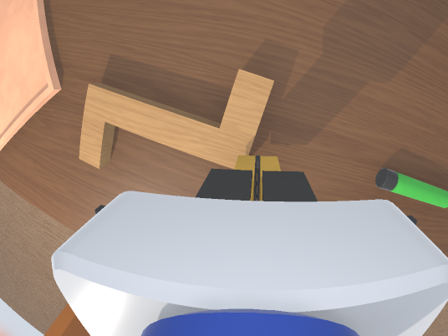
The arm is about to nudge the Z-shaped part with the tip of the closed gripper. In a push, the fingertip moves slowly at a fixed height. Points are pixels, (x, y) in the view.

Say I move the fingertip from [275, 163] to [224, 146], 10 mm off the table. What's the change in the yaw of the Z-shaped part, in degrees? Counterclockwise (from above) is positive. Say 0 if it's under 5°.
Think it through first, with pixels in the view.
In the view, it goes mostly left.
The center of mass is at [160, 122].
The push's line passes through the center of mass.
Pushing left, through the center of mass, slides it with almost no turn.
Answer: 0
